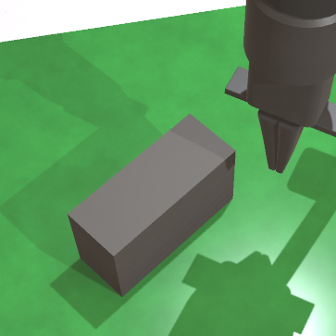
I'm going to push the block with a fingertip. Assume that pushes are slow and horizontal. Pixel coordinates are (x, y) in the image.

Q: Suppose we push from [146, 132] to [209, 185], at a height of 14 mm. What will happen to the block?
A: It slides, and turns clockwise by about 30° (seen from above).
